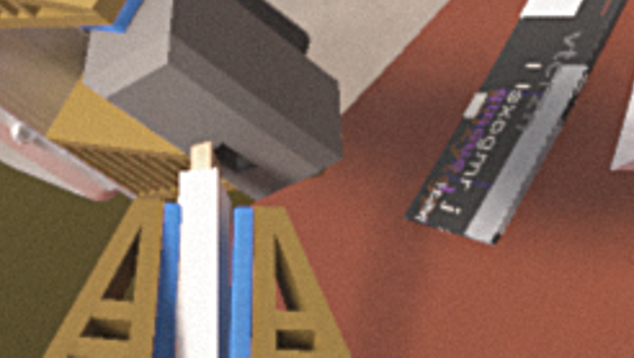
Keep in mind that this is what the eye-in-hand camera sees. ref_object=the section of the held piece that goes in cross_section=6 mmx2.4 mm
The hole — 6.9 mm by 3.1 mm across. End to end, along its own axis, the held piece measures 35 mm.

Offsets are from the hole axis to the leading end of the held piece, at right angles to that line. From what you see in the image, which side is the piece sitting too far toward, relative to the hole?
The left

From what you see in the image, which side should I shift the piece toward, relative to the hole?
The right

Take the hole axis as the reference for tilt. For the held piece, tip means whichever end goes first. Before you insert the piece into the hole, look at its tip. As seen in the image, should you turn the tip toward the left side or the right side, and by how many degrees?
The right side, 2 degrees

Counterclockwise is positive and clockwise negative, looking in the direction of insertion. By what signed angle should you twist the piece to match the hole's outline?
+30°

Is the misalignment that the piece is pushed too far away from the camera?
No

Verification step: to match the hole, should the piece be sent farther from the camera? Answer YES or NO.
YES

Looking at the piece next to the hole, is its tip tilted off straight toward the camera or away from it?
Its tip is tilted off toward the camera.

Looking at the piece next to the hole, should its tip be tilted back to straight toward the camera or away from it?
Its tip should be tilted back away from the camera.
